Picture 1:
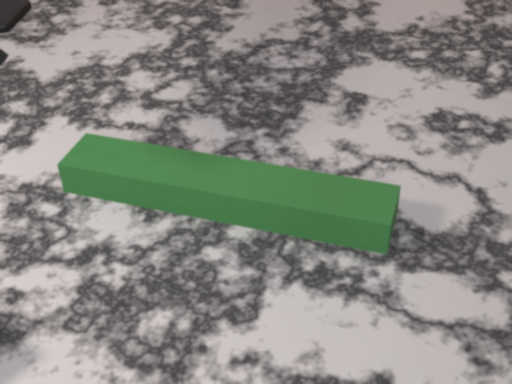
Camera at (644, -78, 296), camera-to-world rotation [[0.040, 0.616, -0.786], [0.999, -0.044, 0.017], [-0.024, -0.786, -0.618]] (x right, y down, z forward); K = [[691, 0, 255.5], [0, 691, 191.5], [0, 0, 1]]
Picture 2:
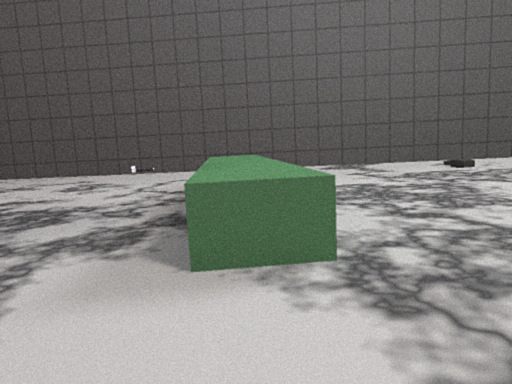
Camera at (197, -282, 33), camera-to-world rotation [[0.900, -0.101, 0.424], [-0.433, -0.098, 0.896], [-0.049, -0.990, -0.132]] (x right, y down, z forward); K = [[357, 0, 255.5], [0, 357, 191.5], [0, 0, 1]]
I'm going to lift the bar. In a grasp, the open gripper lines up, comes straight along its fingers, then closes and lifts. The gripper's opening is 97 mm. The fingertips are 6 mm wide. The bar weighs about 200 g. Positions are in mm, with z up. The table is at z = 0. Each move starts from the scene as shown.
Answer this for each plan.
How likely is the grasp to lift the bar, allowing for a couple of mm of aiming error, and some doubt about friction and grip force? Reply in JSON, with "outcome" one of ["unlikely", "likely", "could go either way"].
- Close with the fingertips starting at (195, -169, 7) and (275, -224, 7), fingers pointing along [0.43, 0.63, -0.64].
{"outcome": "unlikely"}
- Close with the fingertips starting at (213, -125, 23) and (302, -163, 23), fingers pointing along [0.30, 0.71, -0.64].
{"outcome": "could go either way"}
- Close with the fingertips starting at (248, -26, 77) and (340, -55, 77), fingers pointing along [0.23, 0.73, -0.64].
{"outcome": "unlikely"}
